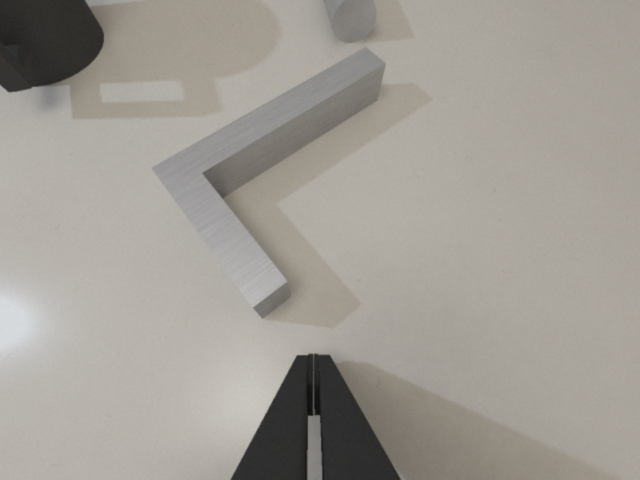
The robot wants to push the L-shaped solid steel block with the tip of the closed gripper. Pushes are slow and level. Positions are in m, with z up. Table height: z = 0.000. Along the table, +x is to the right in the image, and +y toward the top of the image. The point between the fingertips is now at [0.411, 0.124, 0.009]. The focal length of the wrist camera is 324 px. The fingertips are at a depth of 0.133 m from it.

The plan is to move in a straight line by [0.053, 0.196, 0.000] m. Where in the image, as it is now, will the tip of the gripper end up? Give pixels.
[397, 42]

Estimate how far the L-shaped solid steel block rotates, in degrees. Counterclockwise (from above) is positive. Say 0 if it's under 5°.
0
